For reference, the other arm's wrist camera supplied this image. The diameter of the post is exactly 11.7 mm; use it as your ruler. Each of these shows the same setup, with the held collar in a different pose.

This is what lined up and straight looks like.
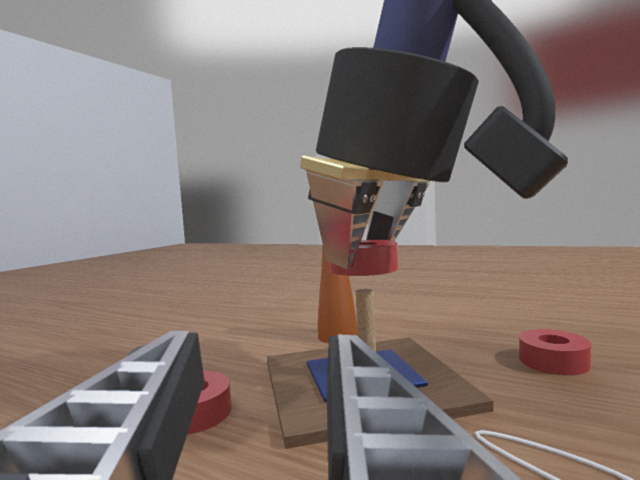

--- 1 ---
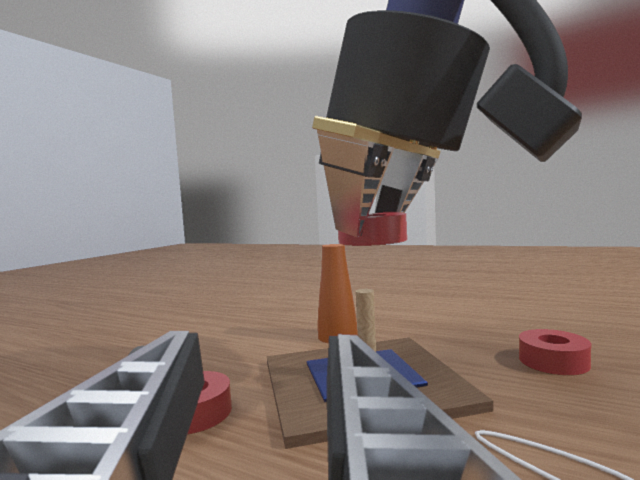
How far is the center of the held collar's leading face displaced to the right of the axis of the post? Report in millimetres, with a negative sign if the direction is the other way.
6
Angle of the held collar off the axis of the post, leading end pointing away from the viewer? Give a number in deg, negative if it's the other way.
1
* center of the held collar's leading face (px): [372, 241]
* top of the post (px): [364, 290]
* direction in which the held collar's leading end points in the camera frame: [0.06, 0.99, 0.11]

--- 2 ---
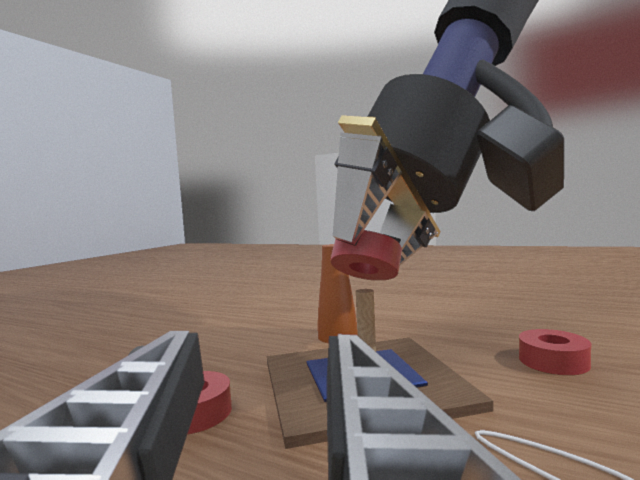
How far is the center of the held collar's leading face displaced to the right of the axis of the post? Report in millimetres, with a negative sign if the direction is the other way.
0
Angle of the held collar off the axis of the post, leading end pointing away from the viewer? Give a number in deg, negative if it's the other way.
-31
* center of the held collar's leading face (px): [363, 268]
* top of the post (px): [364, 290]
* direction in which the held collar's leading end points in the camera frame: [-0.22, 0.90, -0.39]
